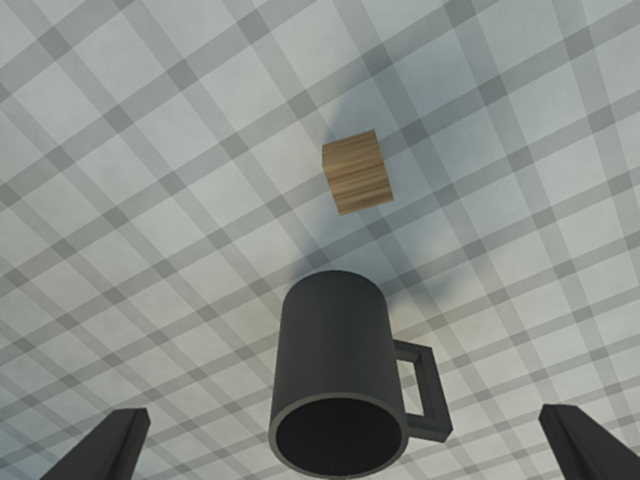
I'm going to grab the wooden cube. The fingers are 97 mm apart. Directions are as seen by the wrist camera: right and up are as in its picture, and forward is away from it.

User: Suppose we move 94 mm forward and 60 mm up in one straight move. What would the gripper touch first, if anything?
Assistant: Nothing

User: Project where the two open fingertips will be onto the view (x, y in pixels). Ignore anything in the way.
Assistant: (225, 203) and (443, 200)

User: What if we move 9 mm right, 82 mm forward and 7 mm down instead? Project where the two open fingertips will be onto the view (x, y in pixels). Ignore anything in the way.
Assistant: (240, 359) and (471, 356)

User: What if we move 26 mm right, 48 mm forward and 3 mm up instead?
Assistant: (273, 354) and (551, 351)

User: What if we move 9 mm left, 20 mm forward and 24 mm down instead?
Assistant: (144, 471) and (477, 468)

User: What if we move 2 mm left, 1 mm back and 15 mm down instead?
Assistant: (138, 474) and (530, 471)

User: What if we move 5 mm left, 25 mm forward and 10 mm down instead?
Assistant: (164, 417) and (485, 414)

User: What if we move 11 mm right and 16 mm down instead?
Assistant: (192, 479) and (582, 476)
